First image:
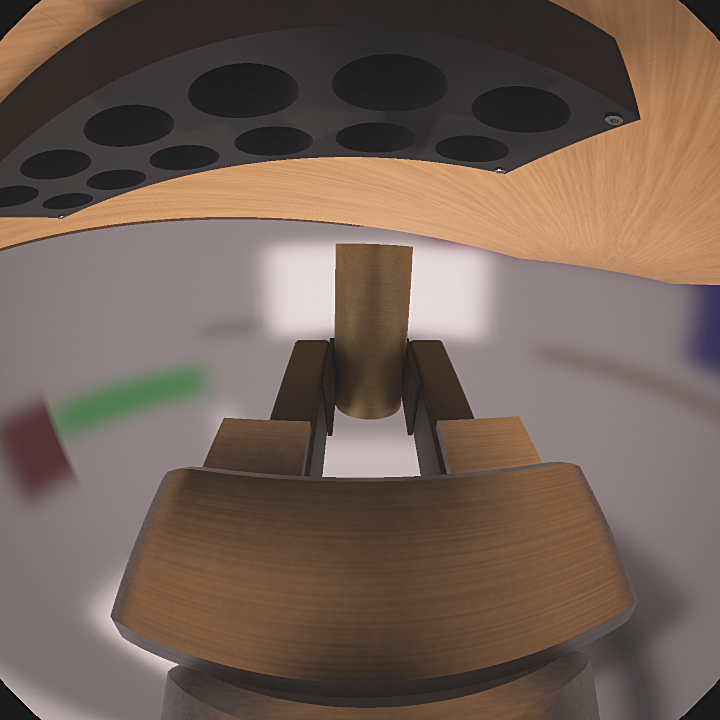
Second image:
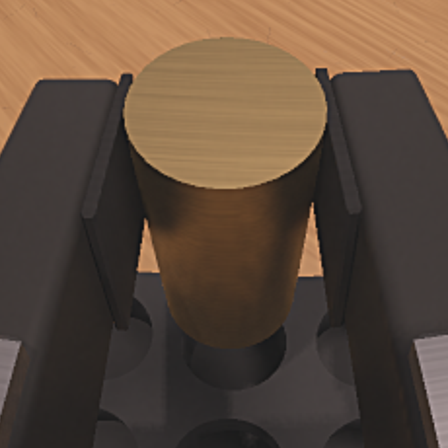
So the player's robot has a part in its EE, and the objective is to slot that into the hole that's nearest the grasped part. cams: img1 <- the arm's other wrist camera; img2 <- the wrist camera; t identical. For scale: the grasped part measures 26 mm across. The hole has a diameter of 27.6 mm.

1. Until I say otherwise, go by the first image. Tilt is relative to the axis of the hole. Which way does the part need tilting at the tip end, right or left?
Left
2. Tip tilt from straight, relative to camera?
3° toward the camera.
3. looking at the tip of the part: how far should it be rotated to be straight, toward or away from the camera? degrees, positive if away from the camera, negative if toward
+3°
